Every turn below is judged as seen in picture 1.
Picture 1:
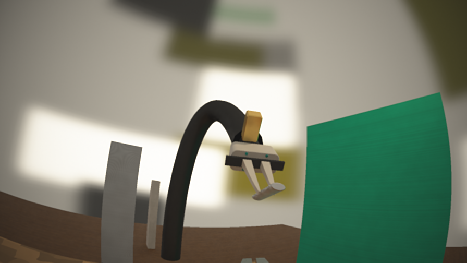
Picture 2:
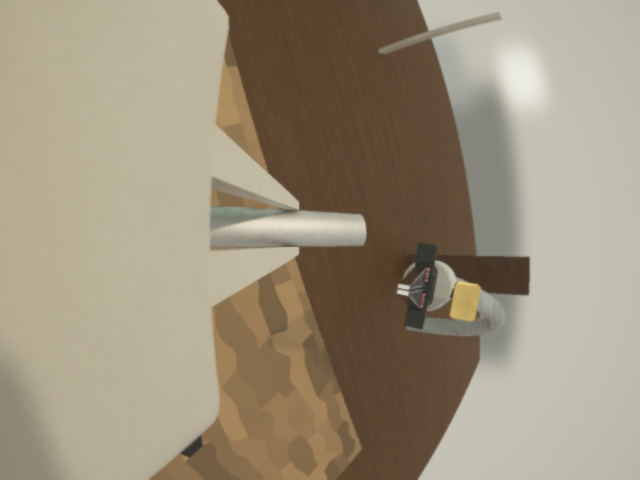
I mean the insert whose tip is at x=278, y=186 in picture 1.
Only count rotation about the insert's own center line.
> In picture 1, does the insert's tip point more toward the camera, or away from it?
toward

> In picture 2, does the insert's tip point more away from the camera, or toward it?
away

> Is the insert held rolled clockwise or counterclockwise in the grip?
clockwise

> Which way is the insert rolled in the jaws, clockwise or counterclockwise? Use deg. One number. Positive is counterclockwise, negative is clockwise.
-6.9
